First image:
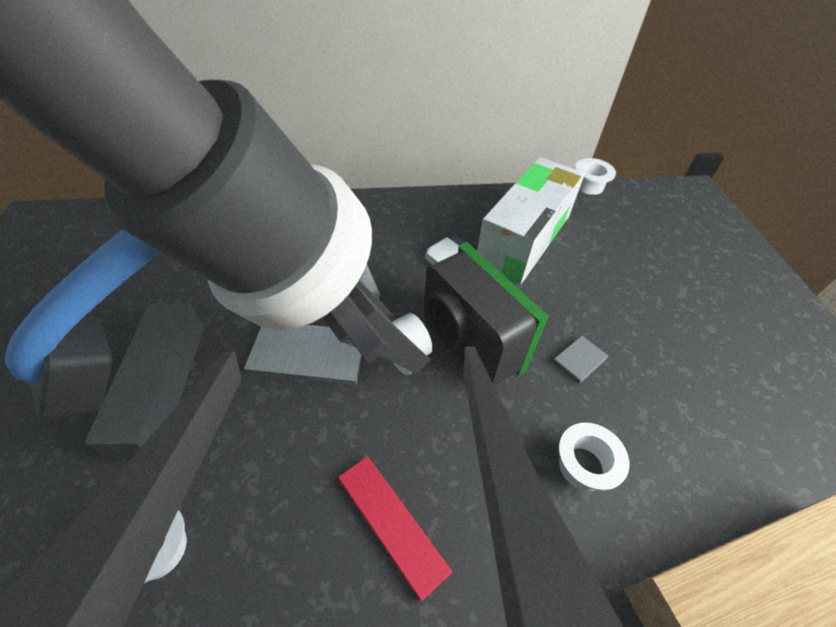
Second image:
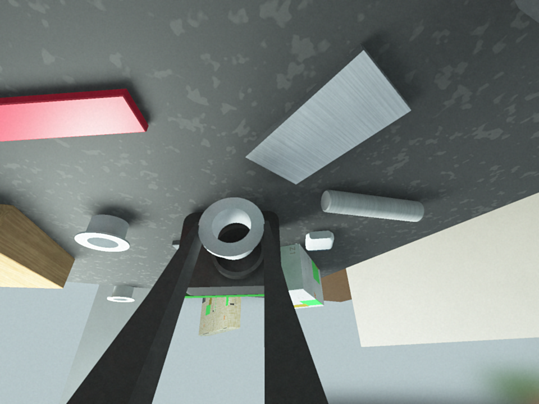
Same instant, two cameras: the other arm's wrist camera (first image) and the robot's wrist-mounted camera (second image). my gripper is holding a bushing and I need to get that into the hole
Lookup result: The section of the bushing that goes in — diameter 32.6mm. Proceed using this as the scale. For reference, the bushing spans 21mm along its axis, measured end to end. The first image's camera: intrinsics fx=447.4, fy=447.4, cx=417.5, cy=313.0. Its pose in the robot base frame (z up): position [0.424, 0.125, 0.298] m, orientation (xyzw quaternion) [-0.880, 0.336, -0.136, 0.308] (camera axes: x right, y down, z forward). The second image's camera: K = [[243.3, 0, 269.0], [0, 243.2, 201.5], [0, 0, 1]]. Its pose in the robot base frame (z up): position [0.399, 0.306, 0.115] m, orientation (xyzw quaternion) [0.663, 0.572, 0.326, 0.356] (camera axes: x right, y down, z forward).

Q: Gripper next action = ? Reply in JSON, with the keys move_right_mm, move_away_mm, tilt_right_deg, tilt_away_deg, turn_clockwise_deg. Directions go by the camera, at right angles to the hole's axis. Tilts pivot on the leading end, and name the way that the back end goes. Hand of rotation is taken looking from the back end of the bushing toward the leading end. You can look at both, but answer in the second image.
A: {"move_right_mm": -0.1, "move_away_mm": -0.1, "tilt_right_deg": 0, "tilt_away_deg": 0, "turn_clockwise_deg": 0}
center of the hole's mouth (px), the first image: (442, 320)
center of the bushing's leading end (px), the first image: (418, 333)
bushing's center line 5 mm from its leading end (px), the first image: (413, 336)
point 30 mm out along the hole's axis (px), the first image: (408, 339)
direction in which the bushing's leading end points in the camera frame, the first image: [0.82, -0.42, 0.38]
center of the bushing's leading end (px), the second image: (235, 238)
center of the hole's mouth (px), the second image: (238, 248)
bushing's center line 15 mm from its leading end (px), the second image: (232, 229)
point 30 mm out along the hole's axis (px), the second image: (233, 233)
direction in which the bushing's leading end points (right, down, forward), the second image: [0.00, 0.54, 0.84]
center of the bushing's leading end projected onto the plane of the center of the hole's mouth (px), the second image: (238, 248)
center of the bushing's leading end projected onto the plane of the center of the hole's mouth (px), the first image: (442, 321)
